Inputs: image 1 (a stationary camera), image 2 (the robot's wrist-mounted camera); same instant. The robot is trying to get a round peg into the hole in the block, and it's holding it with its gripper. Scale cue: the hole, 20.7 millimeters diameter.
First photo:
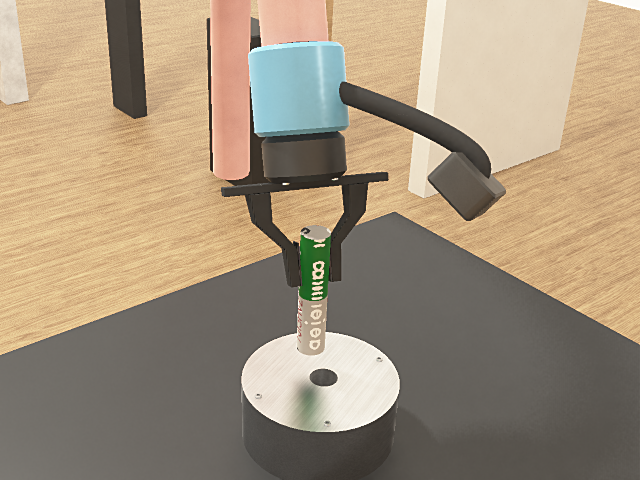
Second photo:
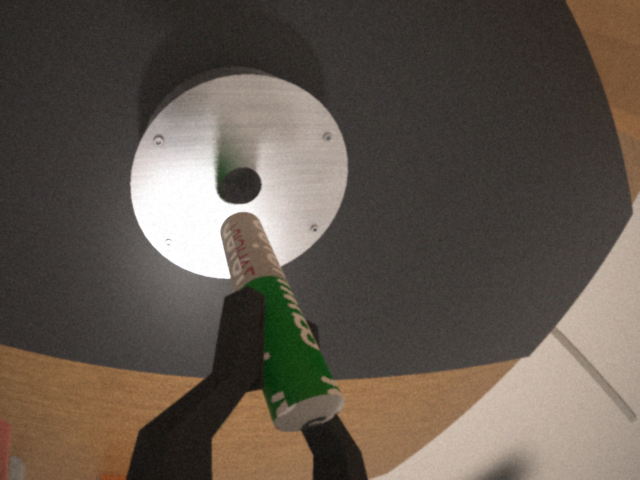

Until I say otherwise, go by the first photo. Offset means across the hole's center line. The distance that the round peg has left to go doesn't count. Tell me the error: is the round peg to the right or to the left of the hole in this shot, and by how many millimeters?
To the left, 10 millimeters

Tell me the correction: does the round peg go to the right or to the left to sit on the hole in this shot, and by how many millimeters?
To the right, 10 millimeters

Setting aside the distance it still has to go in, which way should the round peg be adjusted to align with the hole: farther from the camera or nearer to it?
Nearer

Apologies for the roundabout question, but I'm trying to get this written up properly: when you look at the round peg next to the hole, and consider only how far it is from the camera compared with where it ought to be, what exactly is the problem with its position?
It's too far from the camera

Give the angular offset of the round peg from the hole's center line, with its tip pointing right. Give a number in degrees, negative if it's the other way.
0
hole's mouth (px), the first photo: (323, 377)
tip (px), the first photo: (310, 347)
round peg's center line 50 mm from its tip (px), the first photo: (313, 288)
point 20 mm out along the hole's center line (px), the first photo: (324, 355)
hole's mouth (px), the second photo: (241, 186)
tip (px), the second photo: (241, 230)
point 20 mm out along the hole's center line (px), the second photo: (249, 204)
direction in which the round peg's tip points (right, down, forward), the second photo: [-0.36, -0.54, 0.76]
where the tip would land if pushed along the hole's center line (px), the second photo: (234, 210)
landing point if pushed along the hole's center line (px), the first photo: (309, 368)

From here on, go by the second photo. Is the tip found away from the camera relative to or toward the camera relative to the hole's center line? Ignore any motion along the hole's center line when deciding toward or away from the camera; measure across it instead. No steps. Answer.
away

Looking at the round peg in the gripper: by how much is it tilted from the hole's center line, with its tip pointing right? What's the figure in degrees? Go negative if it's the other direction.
0
